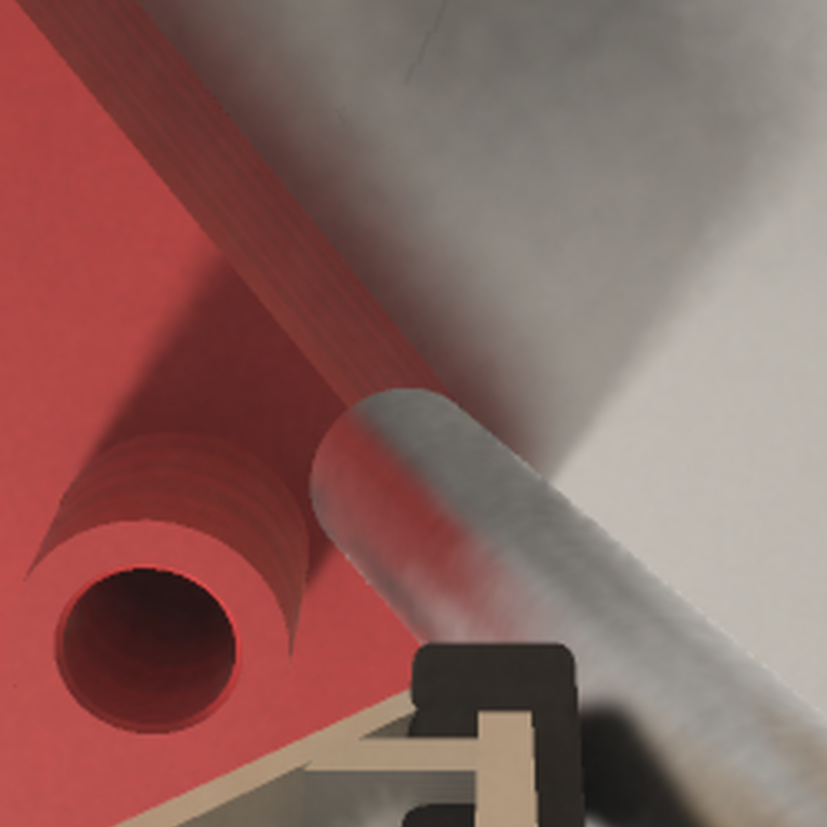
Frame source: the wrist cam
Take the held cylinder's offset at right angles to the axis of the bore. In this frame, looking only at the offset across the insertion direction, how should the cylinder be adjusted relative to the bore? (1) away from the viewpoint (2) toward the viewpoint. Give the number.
1
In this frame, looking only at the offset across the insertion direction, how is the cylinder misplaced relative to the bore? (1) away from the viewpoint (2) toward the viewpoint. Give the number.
2
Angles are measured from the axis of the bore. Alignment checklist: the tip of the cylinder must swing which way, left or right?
right
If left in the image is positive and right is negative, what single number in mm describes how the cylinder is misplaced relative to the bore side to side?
-10.9 mm
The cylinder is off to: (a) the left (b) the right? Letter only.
b
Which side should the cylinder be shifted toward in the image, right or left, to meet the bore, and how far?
Left, 10.9 mm
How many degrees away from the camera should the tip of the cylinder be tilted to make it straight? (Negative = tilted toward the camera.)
-7°
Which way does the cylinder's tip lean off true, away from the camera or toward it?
Away
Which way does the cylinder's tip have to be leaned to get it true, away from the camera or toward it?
Toward
